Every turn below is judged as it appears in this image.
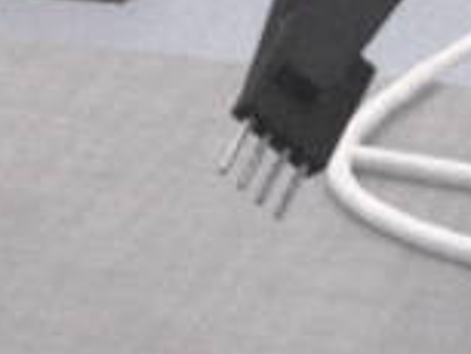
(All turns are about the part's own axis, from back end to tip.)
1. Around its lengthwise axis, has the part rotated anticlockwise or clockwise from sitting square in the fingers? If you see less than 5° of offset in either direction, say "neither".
Clockwise
